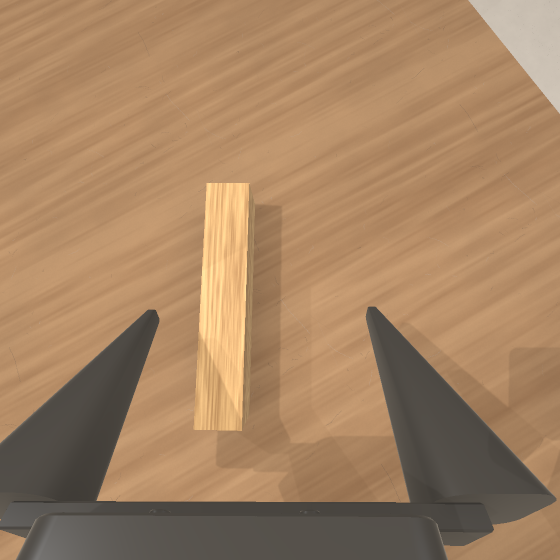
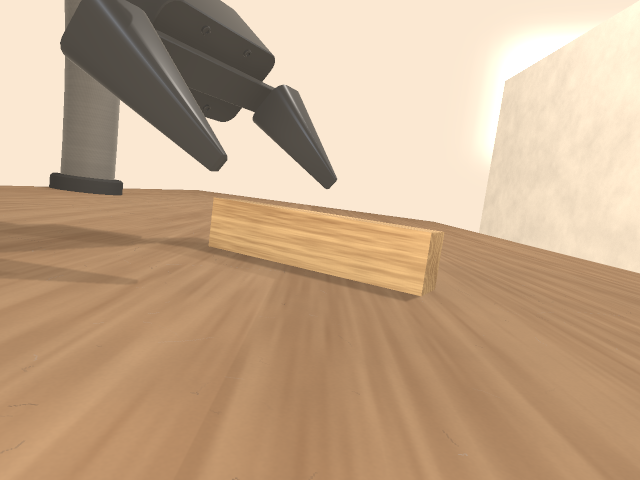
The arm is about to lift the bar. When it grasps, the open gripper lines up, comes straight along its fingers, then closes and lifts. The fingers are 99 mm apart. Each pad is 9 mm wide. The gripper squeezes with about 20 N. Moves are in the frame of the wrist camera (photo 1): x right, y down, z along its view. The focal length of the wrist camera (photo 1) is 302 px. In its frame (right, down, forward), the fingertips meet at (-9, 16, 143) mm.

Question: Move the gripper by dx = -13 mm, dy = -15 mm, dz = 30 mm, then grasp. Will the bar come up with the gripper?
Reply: Yes
